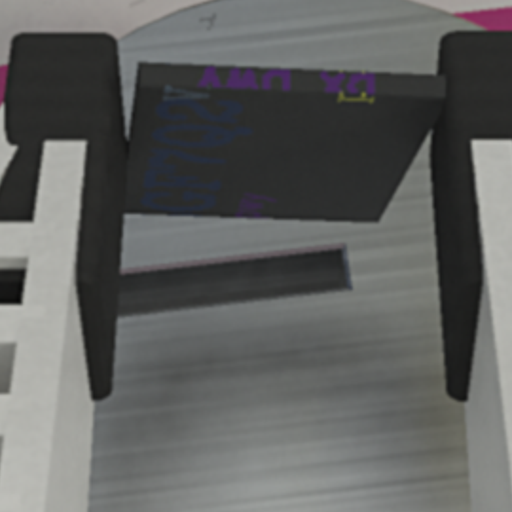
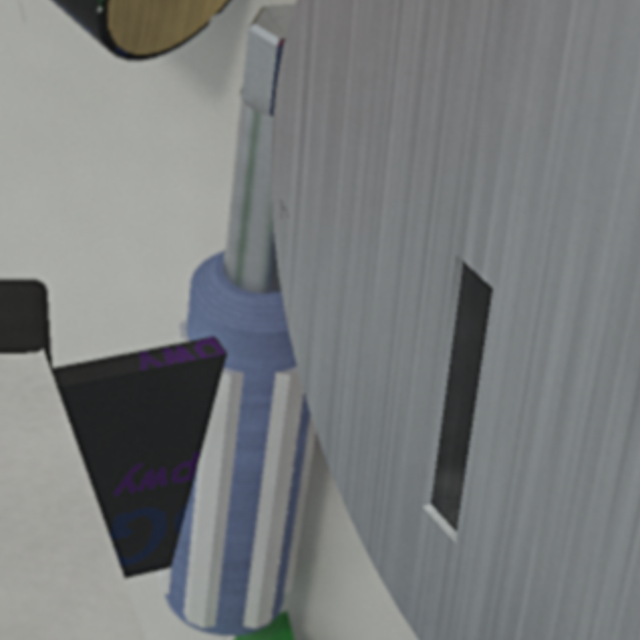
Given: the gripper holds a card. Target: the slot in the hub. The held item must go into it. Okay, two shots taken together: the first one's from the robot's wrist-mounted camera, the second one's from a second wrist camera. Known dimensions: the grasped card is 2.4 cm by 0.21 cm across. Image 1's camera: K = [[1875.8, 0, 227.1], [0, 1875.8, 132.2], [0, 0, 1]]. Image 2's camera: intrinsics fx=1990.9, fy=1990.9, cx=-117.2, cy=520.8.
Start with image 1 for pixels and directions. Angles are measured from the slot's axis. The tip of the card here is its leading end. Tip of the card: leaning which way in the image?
Left

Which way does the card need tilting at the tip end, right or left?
Right

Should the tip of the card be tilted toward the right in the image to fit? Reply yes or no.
yes

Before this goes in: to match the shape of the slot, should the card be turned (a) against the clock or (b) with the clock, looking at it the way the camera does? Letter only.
a

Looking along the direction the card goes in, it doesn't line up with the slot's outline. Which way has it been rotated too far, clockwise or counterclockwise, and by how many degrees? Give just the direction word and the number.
clockwise 6.9

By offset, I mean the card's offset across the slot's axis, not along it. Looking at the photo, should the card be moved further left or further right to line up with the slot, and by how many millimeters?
Further left, 3.4 mm

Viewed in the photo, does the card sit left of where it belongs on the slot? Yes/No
No
